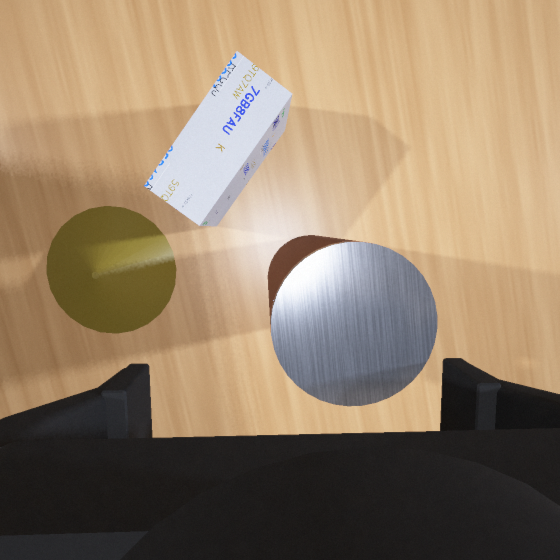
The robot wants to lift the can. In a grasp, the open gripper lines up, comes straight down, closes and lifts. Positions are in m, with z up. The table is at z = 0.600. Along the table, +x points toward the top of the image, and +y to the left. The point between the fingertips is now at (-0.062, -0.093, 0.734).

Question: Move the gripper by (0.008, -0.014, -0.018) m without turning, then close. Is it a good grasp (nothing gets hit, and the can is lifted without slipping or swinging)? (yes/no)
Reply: yes

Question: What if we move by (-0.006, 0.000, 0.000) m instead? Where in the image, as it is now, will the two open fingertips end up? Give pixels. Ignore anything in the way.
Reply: (152, 421) and (439, 415)

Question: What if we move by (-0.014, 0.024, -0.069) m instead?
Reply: (140, 374) and (333, 371)
